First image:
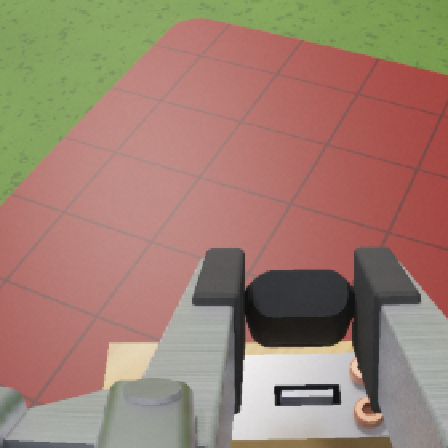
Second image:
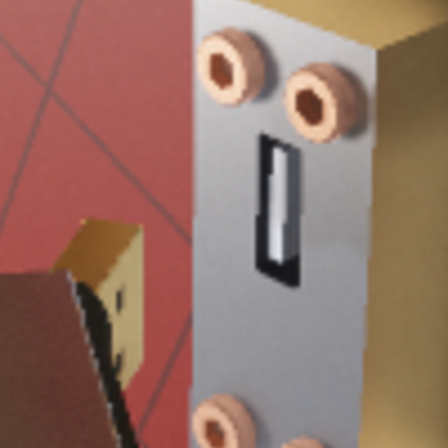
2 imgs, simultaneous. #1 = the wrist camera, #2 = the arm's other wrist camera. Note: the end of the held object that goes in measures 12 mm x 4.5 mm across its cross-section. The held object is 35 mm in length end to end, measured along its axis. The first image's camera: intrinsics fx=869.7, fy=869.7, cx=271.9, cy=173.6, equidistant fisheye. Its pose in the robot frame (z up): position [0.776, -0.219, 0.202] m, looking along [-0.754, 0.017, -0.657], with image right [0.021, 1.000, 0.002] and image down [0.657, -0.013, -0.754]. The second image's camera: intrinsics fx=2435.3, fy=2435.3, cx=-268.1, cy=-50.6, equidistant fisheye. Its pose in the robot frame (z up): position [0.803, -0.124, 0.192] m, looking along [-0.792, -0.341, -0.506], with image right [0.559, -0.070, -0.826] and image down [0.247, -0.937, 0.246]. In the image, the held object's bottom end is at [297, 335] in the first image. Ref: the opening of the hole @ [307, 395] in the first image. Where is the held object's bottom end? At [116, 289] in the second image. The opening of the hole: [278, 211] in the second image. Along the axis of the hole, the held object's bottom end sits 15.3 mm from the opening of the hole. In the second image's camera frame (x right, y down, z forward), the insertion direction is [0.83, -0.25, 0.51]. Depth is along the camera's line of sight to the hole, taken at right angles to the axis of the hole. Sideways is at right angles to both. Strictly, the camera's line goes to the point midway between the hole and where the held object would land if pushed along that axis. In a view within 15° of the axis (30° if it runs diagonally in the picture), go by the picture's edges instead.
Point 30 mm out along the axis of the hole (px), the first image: [313, 289]
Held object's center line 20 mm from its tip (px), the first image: [298, 314]
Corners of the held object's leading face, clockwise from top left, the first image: [262, 323], [331, 321], [332, 347], [263, 348]
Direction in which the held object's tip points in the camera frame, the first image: [0.02, 0.34, 0.94]
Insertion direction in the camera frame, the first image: [0.00, 0.75, 0.66]
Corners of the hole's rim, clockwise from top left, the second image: [257, 130], [303, 149], [298, 292], [255, 271]
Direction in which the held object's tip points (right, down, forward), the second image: [0.45, -0.36, 0.82]
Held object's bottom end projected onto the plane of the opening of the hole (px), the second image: [257, 226]
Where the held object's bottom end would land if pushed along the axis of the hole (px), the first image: [295, 385]

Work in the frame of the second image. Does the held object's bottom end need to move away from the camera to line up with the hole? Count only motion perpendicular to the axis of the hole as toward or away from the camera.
No

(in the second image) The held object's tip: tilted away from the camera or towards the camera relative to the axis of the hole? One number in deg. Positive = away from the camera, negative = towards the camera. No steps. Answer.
23

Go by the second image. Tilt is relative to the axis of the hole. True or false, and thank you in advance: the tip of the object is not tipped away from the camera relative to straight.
False

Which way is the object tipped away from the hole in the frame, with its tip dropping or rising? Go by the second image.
rising

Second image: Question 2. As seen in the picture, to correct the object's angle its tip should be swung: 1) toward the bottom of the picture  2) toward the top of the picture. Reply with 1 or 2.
1

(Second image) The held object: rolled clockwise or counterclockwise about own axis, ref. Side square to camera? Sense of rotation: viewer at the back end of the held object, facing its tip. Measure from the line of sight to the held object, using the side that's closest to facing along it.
Counterclockwise
